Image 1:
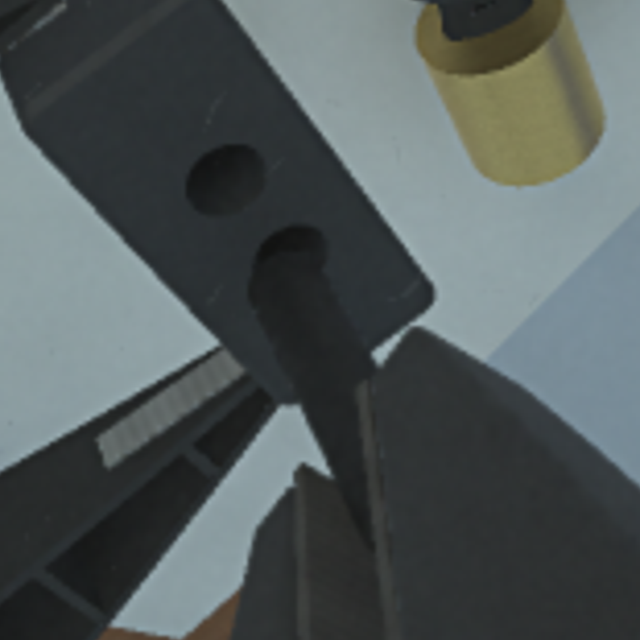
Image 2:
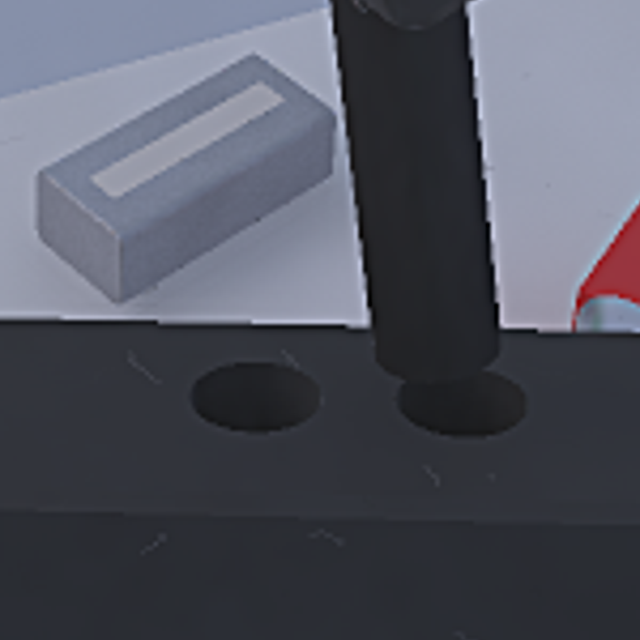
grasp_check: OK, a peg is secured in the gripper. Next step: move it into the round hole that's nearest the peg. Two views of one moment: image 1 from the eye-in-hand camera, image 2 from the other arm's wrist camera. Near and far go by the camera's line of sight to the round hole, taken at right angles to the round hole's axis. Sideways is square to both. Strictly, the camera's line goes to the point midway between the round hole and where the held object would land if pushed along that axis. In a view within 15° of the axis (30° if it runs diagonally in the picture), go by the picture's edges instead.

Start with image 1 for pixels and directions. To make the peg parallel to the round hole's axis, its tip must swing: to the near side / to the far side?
Near side
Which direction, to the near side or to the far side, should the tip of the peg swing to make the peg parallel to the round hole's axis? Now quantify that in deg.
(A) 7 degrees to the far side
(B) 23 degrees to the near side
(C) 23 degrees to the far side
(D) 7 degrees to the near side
D
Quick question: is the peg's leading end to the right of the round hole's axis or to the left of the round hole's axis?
Left
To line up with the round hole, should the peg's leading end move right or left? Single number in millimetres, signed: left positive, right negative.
-2
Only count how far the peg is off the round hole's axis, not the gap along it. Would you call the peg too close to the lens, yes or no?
Yes
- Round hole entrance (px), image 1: (291, 258)
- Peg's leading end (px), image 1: (286, 285)
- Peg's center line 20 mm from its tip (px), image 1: (347, 402)
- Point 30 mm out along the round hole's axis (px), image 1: (415, 450)
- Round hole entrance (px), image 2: (462, 401)
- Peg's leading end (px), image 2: (437, 346)
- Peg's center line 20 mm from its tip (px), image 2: (403, 52)
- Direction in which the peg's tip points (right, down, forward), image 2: [0.12, 0.94, 0.32]
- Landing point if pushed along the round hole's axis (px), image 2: (435, 414)
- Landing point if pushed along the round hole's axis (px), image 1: (269, 258)
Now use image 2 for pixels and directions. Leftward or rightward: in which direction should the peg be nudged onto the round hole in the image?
Rightward
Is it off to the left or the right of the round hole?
left
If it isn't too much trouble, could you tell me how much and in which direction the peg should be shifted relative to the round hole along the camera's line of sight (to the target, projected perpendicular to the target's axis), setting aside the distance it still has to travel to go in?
2 mm away from the camera
